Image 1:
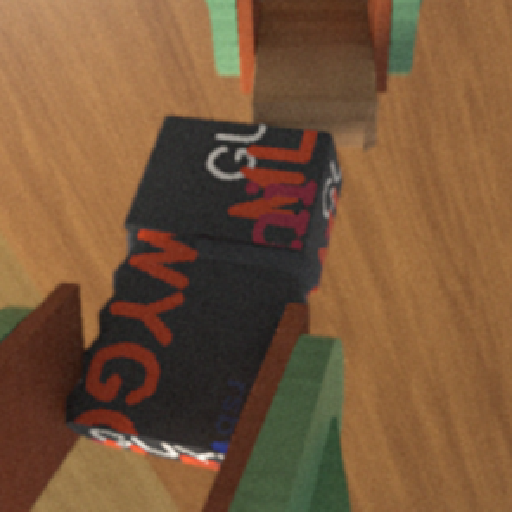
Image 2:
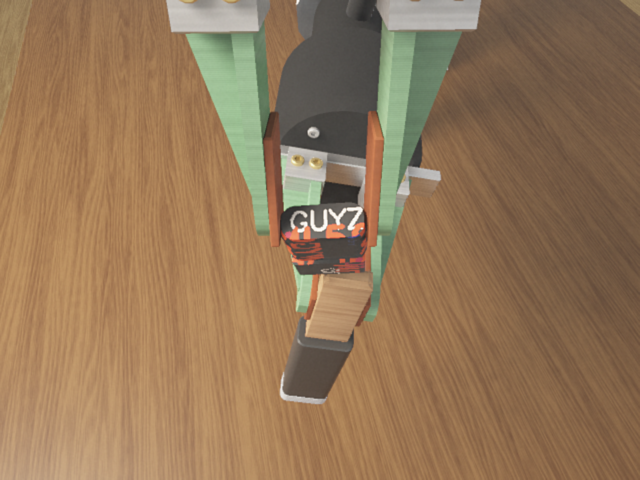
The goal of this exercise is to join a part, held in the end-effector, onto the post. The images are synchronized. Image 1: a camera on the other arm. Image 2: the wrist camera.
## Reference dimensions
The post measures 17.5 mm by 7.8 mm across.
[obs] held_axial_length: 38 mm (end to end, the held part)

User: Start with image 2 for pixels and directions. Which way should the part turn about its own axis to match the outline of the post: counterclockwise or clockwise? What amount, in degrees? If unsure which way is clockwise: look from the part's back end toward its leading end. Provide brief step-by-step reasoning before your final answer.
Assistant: Across its leading end, its midline runs from (298, 257) to (364, 254)
Matched to the post, that would run from (298, 254) to (364, 257)
So it's rolled about 6° counterclockwise
So: 6 degrees clockwise
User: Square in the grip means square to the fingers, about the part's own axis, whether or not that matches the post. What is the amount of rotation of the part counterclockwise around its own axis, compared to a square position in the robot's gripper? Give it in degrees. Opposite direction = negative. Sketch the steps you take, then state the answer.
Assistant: Across its leading end, its midline runs from (298, 257) to (364, 254)
Square in the fingers, that would run from (298, 256) to (364, 255)
So it's rolled about 2° counterclockwise
So: 2
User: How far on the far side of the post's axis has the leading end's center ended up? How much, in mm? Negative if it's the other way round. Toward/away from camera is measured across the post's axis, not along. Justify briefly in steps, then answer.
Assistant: Image 2: leading end at (331, 256), post at (349, 274)
Image 1: leading end at (255, 148), post at (314, 133)
Let g be the gap along the axis, d the offset away from image 2's camera, and s the offset to the right in image 2
s ≈ -7.9 mm
In image 2 it looks 3.5 mm out along the axis: 0.57 g + 0.82 d + 0.03 s = 3.5
In image 1 it looks 1.9 mm out along the axis: 0.6 g - 0.78 d + 0.2 s = 1.9
Solving: g = 6.2 mm, d = 0.3 mm
So: 0.3
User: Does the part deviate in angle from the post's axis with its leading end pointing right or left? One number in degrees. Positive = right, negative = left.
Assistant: 7
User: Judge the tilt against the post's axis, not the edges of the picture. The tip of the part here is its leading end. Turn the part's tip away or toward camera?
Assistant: toward
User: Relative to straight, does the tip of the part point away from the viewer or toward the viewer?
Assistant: away
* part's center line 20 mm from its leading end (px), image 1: (211, 292)
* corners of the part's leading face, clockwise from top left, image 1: (163, 112), (332, 130), (344, 182), (188, 163)
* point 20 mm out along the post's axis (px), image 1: (314, 235)
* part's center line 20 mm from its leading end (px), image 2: (327, 239)
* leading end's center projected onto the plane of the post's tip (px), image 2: (328, 266)
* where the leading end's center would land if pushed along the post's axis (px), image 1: (258, 119)
